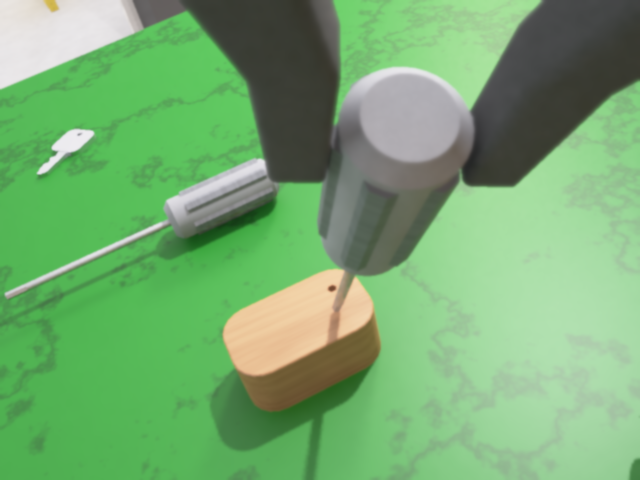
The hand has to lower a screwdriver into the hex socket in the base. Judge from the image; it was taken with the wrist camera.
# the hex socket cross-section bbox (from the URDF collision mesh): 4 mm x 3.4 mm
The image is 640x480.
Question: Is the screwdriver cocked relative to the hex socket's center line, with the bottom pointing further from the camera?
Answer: yes

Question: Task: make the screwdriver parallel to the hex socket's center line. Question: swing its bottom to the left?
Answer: no

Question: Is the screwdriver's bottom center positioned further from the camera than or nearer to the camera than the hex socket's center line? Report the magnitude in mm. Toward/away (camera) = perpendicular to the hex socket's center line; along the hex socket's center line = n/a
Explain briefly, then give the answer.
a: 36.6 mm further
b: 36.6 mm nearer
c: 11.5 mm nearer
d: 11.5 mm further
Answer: Bottom at [336, 307], hex socket at [332, 288]
Gap along the axis ≈ 1.8 mm
Pushed straight in, it lands at [337, 311]
Its miss has a component of 23.3 px nearer to the camera
Scale that way ≈ 2.02 px/mm
Offset = 23.3 / 2.02 = 11.5 mm
=> c
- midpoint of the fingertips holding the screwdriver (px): [393, 153]
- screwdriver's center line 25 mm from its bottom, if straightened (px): [323, 261]
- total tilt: 31°
